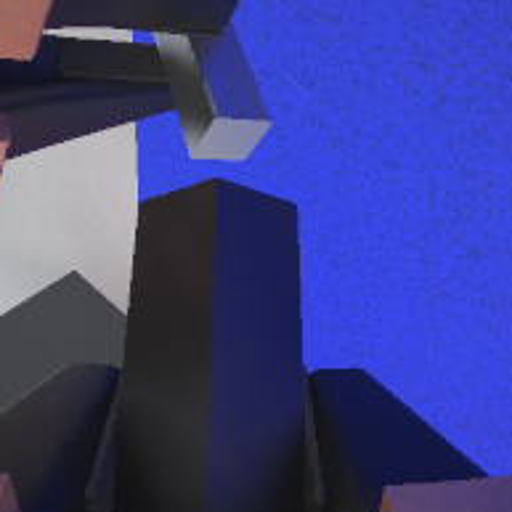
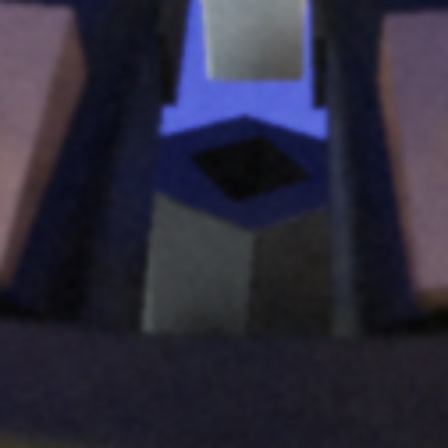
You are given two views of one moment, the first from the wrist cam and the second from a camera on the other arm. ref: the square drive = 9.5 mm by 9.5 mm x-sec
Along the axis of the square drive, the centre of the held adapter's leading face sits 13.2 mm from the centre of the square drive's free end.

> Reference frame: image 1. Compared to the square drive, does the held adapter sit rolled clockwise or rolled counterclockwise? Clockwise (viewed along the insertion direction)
clockwise
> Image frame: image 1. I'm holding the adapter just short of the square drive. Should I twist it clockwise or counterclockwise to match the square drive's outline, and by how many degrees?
Counterclockwise, 33.9 degrees.
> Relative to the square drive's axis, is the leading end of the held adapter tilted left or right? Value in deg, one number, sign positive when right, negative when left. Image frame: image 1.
16.3
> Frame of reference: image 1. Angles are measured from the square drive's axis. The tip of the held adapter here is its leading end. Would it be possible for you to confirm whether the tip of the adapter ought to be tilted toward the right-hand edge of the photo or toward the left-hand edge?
It ought to be tilted toward the left-hand edge.
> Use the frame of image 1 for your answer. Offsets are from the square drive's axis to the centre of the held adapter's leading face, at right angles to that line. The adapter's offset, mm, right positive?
-5.1 mm
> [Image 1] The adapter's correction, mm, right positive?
5.1 mm
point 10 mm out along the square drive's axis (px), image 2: (259, 110)
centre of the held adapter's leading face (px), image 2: (248, 166)
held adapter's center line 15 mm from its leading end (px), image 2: (241, 264)
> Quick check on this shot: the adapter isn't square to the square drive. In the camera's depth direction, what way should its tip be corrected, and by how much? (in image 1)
Toward the camera, 6.2°
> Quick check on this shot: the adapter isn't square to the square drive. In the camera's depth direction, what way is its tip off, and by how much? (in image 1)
Away from the camera, 6.2°
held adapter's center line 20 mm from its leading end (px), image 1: (214, 371)
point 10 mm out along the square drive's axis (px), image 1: (251, 199)
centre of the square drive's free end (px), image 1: (230, 140)
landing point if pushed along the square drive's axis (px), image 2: (245, 87)
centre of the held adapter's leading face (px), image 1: (218, 224)
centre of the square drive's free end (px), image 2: (257, 48)
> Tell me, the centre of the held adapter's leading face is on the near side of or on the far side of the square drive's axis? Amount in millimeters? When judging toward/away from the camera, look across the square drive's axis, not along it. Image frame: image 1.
2.4 mm to the near side
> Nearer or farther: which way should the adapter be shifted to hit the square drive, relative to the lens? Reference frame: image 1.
Farther
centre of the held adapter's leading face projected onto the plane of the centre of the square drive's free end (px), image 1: (193, 143)
